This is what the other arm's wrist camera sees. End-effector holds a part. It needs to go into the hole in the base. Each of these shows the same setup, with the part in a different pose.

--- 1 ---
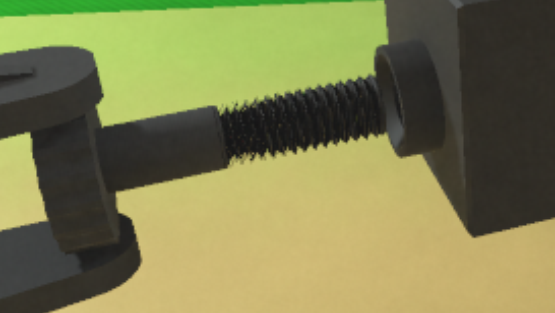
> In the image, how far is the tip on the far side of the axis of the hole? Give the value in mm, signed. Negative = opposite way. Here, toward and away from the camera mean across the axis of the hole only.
-0.4

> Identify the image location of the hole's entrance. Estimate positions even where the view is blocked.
[389, 102]

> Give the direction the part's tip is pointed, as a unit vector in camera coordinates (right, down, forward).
[0.95, -0.19, 0.25]

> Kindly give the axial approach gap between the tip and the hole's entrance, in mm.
1.8

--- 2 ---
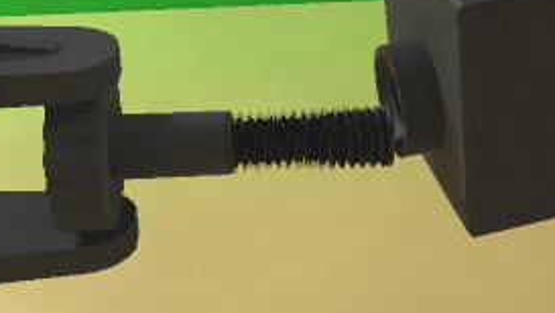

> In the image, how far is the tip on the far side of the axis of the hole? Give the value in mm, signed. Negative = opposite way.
-0.3

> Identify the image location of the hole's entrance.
[389, 102]

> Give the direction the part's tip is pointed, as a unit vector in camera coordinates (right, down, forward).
[0.98, -0.03, 0.18]

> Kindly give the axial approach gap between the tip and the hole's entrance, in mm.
0.9

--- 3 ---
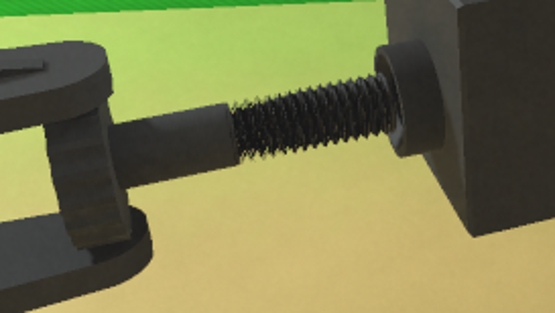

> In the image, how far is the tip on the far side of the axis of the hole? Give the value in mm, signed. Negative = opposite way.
0.0

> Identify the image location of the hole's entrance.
[389, 102]

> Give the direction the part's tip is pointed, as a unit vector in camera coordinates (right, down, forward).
[0.95, -0.19, 0.24]

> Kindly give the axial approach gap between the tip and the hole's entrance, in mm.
0.1

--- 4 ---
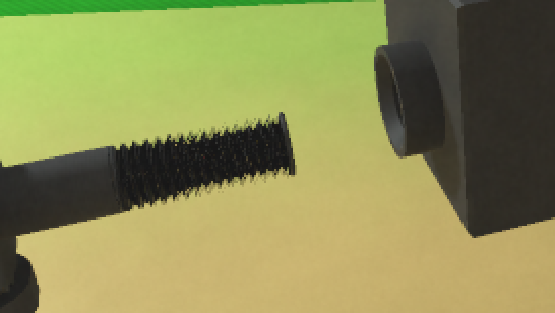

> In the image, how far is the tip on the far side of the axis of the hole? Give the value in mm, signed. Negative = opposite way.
-5.0

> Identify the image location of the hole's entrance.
[389, 102]

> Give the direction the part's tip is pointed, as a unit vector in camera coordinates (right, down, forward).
[0.96, -0.19, 0.21]

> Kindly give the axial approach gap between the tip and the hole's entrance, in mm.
16.8

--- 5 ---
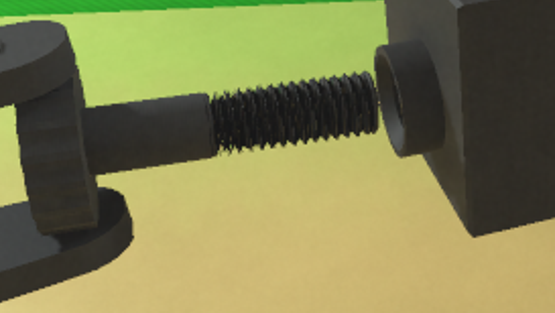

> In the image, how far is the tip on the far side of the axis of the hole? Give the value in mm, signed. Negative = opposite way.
-2.6

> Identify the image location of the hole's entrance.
[389, 102]

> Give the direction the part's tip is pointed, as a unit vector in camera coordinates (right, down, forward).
[0.95, -0.13, 0.28]

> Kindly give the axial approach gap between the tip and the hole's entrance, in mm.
3.2
